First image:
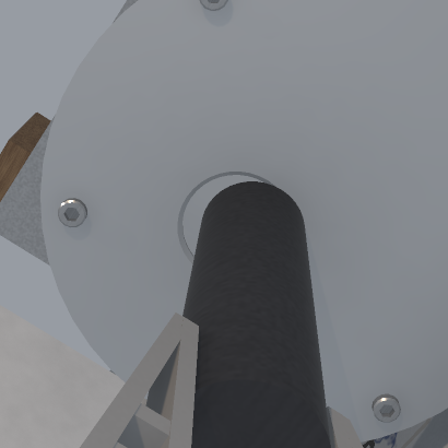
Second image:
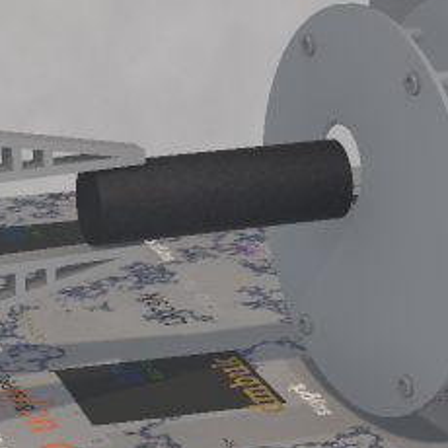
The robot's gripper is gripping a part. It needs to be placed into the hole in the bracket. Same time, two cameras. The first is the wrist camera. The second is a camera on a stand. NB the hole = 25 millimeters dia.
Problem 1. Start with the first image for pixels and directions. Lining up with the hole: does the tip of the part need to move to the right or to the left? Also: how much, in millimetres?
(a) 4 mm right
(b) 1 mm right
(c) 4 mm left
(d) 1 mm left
c

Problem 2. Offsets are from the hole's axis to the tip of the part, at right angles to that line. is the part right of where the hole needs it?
yes

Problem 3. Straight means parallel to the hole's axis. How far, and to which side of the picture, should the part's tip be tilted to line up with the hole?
3° to the left

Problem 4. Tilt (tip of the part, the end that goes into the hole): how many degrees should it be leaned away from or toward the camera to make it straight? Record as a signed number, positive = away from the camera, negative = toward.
4°

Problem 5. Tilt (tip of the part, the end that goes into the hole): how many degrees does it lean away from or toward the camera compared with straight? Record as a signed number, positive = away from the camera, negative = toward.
-4°
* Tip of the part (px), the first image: [252, 230]
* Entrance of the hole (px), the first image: [235, 227]
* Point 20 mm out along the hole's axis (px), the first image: [236, 260]
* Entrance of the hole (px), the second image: [338, 165]
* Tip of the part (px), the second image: [335, 178]
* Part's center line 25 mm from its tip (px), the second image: [258, 186]
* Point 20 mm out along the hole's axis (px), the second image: [279, 173]
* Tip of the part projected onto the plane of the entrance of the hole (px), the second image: [342, 177]
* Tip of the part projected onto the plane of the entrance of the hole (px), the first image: [252, 227]
